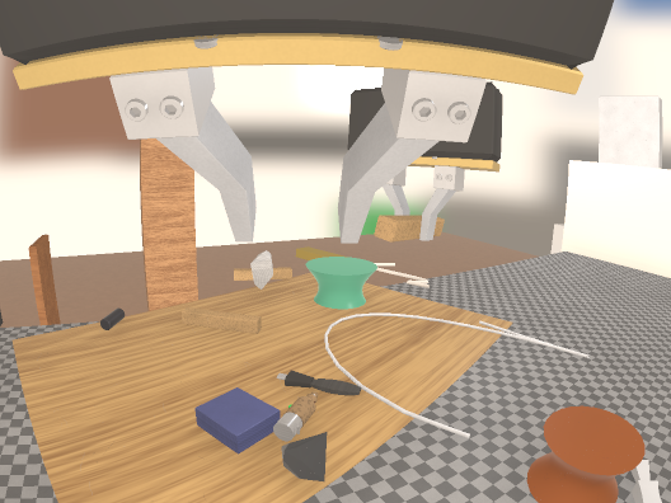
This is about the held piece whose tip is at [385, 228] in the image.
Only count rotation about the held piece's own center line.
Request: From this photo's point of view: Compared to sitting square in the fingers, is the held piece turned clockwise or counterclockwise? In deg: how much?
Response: clockwise, 10°
